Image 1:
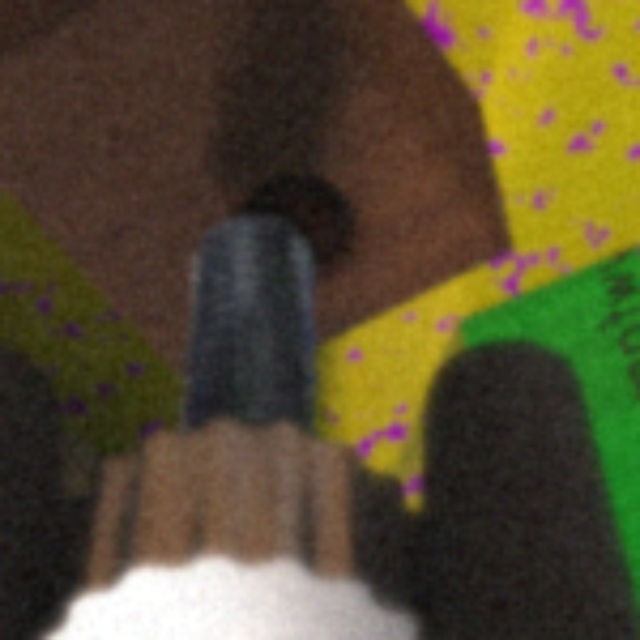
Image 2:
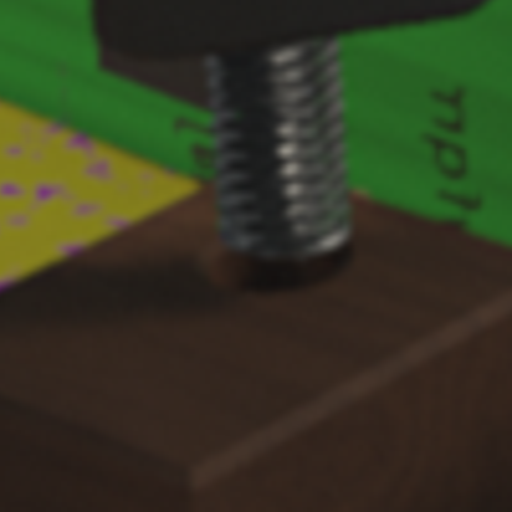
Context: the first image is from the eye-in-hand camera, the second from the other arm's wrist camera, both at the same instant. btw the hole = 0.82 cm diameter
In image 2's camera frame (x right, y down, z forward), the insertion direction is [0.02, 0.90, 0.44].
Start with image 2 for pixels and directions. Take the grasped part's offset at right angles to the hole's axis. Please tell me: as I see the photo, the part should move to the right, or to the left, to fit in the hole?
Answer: To the left
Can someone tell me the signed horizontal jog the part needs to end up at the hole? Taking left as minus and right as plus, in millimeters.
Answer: -0.7 mm
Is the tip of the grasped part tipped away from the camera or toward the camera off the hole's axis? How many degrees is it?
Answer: 0 degrees
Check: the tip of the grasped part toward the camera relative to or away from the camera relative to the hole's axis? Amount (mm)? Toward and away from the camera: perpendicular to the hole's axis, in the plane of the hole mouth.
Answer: Toward, 2.9 mm
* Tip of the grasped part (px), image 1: [253, 259]
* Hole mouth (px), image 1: [297, 229]
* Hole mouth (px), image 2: [275, 257]
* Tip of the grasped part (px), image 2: [285, 233]
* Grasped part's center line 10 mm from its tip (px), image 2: [274, 78]
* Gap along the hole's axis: 3.0 mm
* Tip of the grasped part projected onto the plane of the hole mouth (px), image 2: [288, 278]
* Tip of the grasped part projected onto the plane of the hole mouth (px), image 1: [254, 230]
